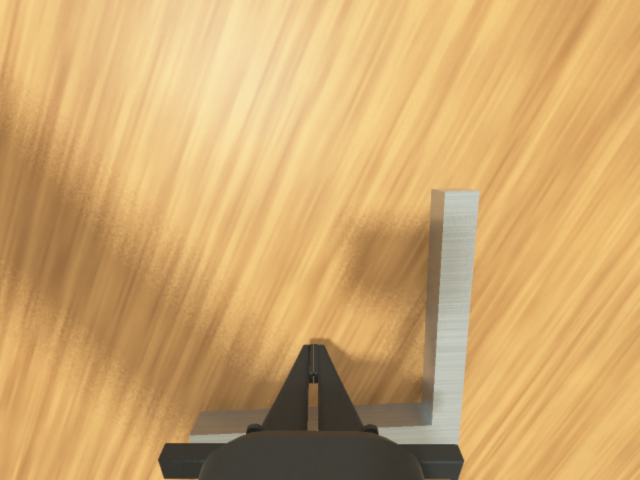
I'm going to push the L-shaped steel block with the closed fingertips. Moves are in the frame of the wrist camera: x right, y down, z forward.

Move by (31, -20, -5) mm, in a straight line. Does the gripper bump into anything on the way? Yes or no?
No

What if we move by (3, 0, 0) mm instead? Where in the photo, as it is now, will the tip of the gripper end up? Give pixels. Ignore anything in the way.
(321, 348)

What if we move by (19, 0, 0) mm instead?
(353, 348)
